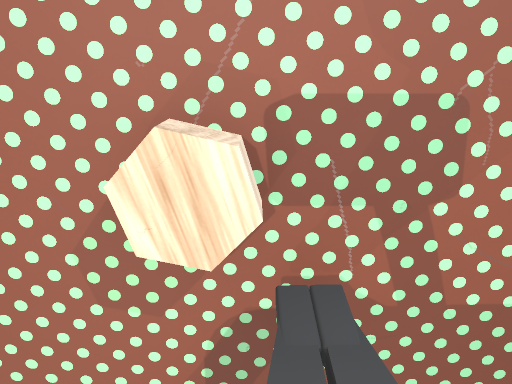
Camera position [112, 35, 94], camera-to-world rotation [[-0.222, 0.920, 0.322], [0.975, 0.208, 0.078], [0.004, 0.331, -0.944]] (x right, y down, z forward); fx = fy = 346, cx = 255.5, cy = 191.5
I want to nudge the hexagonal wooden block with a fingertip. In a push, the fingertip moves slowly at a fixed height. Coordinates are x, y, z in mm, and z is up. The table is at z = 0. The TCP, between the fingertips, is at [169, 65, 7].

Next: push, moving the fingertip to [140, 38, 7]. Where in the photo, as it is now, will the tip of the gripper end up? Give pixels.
[240, 185]

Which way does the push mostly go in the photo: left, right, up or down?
up

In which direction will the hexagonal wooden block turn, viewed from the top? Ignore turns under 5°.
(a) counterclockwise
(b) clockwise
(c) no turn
a

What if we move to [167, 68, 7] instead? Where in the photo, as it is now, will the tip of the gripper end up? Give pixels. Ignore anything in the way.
[322, 290]

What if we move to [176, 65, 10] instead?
[303, 318]
